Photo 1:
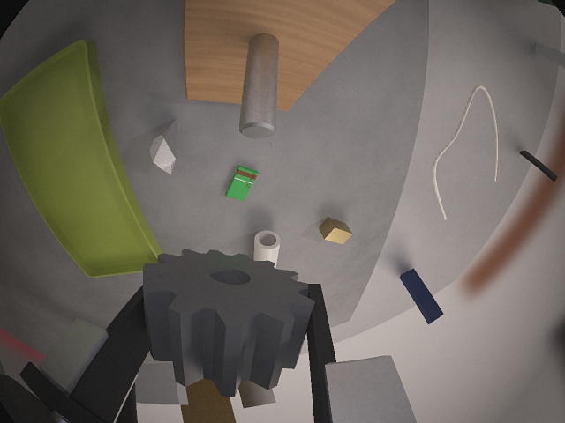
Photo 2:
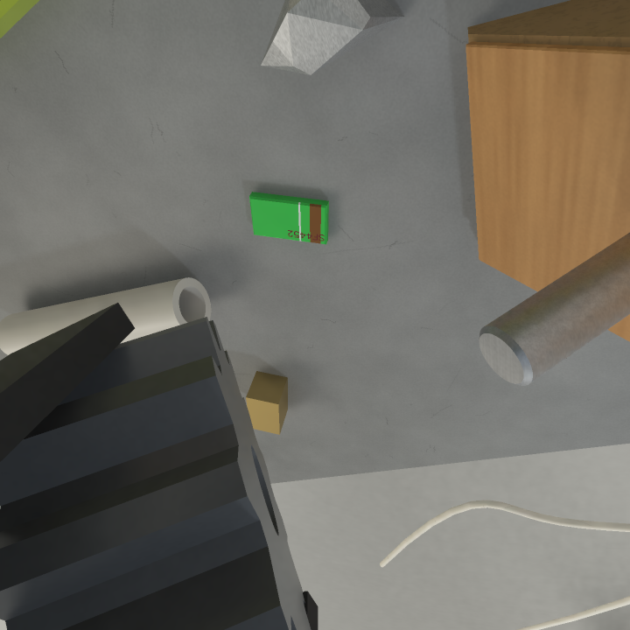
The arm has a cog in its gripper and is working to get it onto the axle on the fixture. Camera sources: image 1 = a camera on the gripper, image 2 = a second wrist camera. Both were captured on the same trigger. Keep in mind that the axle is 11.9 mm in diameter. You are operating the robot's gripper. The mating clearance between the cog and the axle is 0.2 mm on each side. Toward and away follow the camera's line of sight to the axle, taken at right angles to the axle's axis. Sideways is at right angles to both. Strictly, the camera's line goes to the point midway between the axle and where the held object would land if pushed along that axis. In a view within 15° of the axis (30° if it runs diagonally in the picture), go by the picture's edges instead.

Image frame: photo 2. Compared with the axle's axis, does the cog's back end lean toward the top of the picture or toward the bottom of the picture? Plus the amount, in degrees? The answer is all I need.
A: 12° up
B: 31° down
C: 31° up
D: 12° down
A
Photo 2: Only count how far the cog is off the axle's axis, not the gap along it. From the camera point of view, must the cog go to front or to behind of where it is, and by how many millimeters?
To behind, 8 mm
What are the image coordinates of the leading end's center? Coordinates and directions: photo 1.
[229, 275]
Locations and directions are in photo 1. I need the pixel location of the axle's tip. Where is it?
[257, 133]
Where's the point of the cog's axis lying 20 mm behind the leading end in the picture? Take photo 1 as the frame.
[224, 330]
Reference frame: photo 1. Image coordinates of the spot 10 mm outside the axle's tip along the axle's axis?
[256, 162]
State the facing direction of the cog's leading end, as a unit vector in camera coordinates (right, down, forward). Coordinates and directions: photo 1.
[0.19, -0.98, -0.08]
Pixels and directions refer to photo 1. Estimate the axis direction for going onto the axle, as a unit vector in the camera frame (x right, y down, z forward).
[0.00, -1.00, 0.01]
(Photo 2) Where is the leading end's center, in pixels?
[264, 488]
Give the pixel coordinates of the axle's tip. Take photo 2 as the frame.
[500, 358]
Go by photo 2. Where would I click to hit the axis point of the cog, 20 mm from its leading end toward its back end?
[117, 545]
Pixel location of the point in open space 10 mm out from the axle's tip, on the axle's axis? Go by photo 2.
[454, 389]
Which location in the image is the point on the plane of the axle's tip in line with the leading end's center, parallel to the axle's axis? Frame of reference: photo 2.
[506, 329]
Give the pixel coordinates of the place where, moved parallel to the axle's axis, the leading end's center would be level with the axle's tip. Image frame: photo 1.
[232, 128]
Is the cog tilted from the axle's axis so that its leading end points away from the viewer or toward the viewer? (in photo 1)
toward
